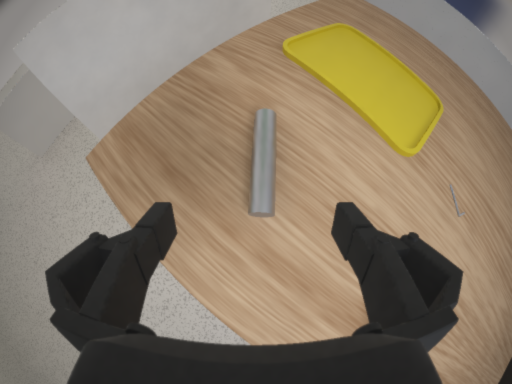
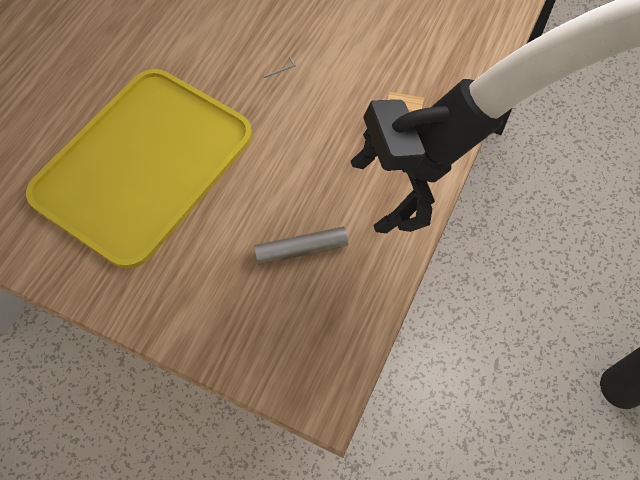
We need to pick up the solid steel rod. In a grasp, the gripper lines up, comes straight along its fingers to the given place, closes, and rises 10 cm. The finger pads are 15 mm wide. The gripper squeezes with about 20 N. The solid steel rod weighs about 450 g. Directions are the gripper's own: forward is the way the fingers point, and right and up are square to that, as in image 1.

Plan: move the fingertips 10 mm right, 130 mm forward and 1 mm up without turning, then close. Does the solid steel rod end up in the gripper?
Yes

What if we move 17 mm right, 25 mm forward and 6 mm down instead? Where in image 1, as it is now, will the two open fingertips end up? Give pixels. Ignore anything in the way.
(217, 206) and (343, 205)

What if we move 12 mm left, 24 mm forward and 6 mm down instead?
(171, 207) and (299, 208)

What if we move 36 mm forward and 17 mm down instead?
(196, 214) and (311, 214)

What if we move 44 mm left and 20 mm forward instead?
(123, 199) and (243, 200)

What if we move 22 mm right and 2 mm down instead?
(220, 223) and (371, 220)

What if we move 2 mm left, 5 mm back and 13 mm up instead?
(163, 198) and (338, 198)
